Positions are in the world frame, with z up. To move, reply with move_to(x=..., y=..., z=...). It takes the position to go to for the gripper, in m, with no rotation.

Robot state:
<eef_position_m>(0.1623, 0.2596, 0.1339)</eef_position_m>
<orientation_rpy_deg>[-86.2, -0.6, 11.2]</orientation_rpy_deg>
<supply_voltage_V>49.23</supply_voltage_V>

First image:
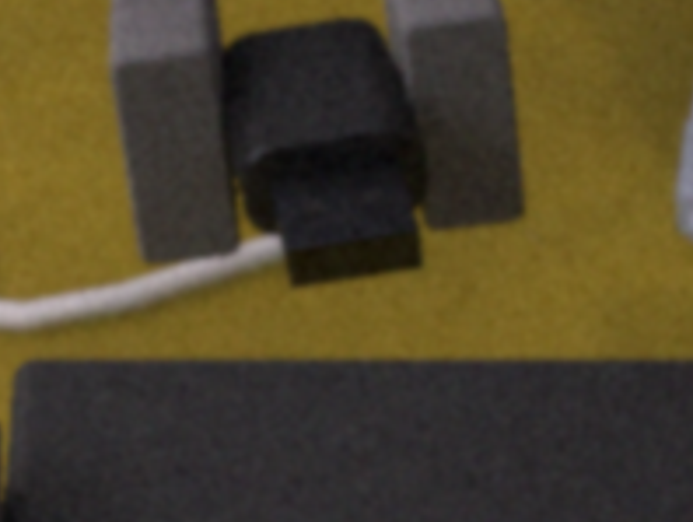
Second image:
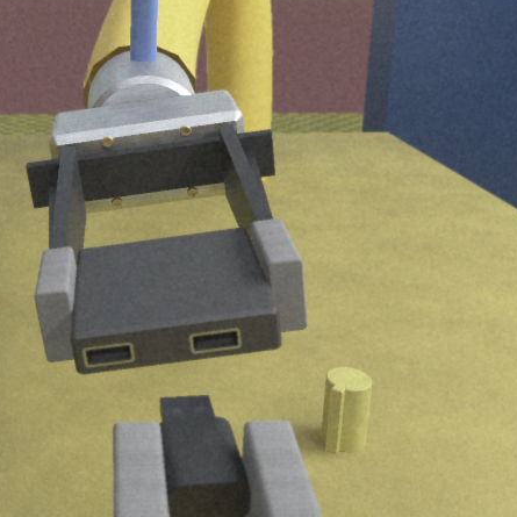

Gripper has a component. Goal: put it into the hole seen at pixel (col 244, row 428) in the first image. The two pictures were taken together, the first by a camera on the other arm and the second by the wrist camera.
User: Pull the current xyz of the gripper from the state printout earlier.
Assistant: (0.1623, 0.2596, 0.1339)

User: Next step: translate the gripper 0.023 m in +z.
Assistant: move_to(x=0.1623, y=0.2596, z=0.1569)
